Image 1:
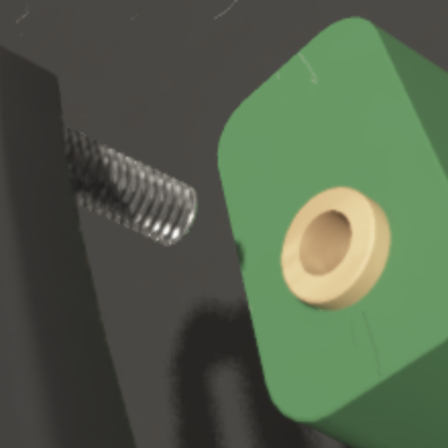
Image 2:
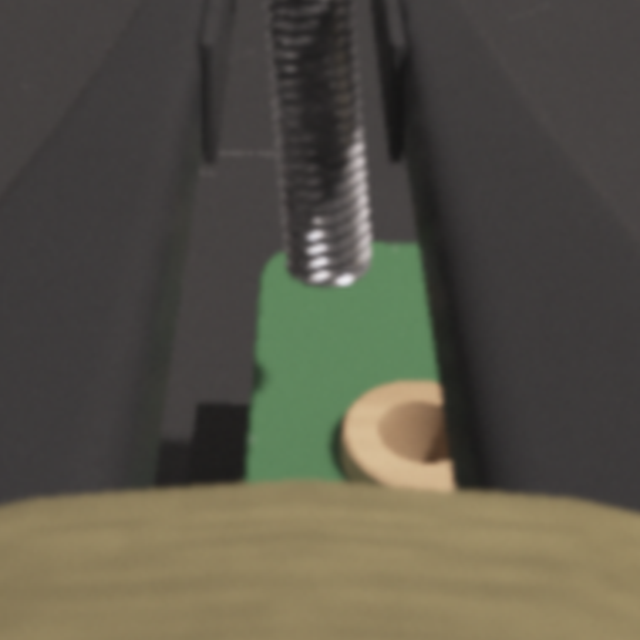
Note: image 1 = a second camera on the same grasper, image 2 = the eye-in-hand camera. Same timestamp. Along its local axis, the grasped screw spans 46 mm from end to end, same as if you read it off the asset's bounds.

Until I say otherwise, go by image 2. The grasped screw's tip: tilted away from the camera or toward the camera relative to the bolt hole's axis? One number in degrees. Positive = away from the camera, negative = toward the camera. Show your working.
If it were straight, the grasped screw would be seen about 57° from end-on
It's seen about 61° from end-on
Its back end leans 61 - 57 = 4° away from the camera, so its tip points toward the camera
So: -4

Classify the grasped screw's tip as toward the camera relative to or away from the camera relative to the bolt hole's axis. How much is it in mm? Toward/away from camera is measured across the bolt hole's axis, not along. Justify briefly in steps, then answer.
Image 2: tip at (328, 267), bolt hole at (423, 431)
Image 1: tip at (180, 216), bolt hole at (324, 242)
Let g be the gap along the axis, d the offset away from image 2's camera, and s the offset to the right in image 2
s ≈ -11.7 mm
In image 2 it looks 15.6 mm out along the axis: 0.79 g + 0.61 d + 0.03 s = 15.6
In image 1 it looks 7.3 mm across the axis (down is positive): -0.62 d - 0.79 s = 7.3
Solving: g = 17.8 mm, d = 3.1 mm
So: 3.1 mm away

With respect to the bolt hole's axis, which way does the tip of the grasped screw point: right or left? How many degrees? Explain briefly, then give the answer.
Tip at (328, 267)
30 mm back along its center line: (310, 12)
If it were straight, that would be at (340, 19)
The difference has a component of 31.1 px left
At about 9.17 px/mm, that's 31.1 / 9.17 = 3.4 mm
Its back end leans asin(3.4 / 30) = 7° that way, so its tip points right
So: 7° right
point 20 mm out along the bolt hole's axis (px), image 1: (224, 186)
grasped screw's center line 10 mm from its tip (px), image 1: (125, 190)
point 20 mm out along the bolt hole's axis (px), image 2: (433, 273)
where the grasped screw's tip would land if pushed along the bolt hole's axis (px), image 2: (322, 404)
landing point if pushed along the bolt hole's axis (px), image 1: (266, 262)
